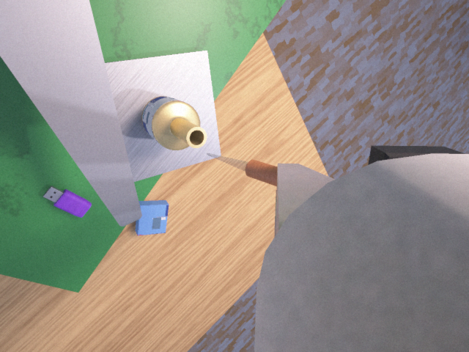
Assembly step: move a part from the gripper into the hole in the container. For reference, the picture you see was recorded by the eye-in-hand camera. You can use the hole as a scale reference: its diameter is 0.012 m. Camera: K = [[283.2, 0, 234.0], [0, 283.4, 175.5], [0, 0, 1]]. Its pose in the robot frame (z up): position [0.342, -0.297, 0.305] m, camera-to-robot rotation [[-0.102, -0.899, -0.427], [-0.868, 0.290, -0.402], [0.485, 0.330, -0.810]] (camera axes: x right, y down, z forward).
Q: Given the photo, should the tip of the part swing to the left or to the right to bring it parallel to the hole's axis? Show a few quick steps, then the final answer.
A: Tip at [207, 153]
50 mm back along its center line: [261, 171]
If it were straight, that would be at [239, 175]
The difference has a component of 24.8 px to the right
At about 1.35 px/mm, that's 24.8 / 1.35 = 18.4 mm
Its tail end leans asin(18.4 / 50) = 22° that way, so its tip points to the left
Answer: Right

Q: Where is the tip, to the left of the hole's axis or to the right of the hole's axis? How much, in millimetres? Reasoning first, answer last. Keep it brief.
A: Tip at [207, 153], hole at [196, 137]
Gap along the axis ≈ 9.7 mm
Pushed straight in, it lands at [202, 150]
Its miss has a component of 4.7 px to the right
Scale that way ≈ 1.2 px/mm
Offset = 4.7 / 1.2 = 3.9 mm
Answer: 3.9 mm right

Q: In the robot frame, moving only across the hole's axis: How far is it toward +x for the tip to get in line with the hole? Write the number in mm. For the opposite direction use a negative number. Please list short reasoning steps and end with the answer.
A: Move to the right ≈ -3.9 mm, along [-0.12, -0.99, 0.00]
Move toward the bottom of the picture ≈ -10.9 mm, along [-0.99, 0.12, 0.00]
x: -3.9 × -0.12 + -10.9 × -0.99 = 11.3 mm
Answer: 11.3

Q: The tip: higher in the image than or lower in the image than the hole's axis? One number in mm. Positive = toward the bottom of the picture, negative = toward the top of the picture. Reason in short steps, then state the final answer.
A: Tip at [207, 153], hole at [196, 137]
Gap along the axis ≈ 9.7 mm
Pushed straight in, it lands at [202, 150]
Its miss has a component of 13.6 px toward the bottom of the picture
Scale that way ≈ 1.24 px/mm
Offset = 13.6 / 1.24 = 11.0 mm
Answer: 11.0

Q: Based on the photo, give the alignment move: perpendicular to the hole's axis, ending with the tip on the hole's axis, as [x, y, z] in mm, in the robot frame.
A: [11.3, 2.6, 0.0]

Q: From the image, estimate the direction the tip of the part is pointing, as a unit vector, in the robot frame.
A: [0.08, 0.36, -0.93]

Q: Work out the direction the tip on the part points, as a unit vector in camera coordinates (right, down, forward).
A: [-0.77, -0.28, 0.57]

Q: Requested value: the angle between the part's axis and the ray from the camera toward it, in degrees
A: 49

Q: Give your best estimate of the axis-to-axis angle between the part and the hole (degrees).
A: 22
